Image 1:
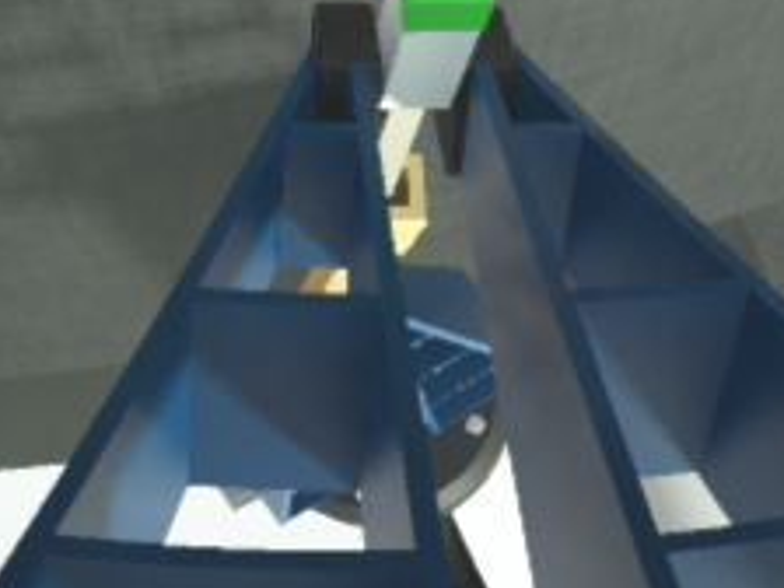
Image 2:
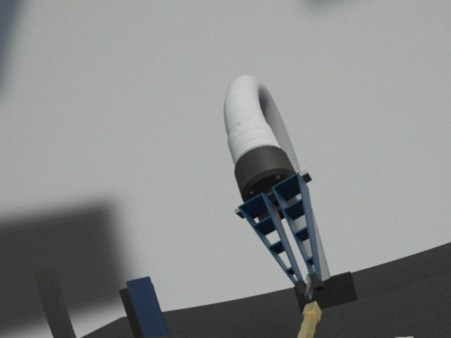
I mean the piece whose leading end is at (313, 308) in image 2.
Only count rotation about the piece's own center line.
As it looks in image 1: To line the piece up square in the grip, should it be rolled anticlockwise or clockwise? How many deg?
32° anticlockwise
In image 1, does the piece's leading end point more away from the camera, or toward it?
toward
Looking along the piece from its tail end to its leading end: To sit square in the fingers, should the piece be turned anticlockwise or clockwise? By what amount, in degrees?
32° clockwise
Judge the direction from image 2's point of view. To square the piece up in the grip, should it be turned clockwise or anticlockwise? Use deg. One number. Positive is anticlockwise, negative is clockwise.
-32
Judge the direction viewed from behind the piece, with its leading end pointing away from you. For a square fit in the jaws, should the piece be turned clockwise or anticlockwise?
clockwise
